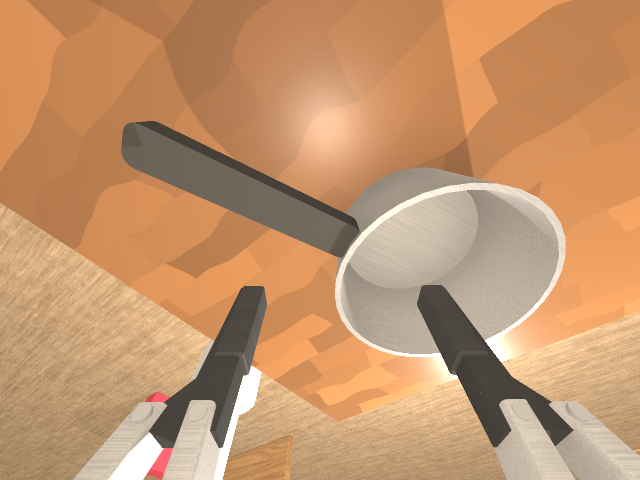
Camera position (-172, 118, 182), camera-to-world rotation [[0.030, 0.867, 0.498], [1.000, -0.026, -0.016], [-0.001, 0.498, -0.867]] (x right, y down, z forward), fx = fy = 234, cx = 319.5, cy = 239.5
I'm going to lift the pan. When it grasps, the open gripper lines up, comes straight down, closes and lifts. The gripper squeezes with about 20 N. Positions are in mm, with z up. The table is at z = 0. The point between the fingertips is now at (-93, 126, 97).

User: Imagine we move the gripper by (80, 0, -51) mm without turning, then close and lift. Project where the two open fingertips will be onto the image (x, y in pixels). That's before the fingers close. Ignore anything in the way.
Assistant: (291, 324) and (379, 324)

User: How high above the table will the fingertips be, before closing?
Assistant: 47 mm

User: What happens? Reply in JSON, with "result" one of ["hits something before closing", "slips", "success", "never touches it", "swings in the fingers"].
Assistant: {"result": "hits something before closing"}

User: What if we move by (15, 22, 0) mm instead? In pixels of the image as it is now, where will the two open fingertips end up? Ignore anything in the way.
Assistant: (313, 316) and (456, 315)

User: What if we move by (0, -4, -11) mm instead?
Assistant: (263, 280) and (403, 280)

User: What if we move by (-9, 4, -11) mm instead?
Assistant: (275, 266) and (422, 265)

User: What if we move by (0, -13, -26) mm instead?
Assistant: (252, 264) and (378, 263)
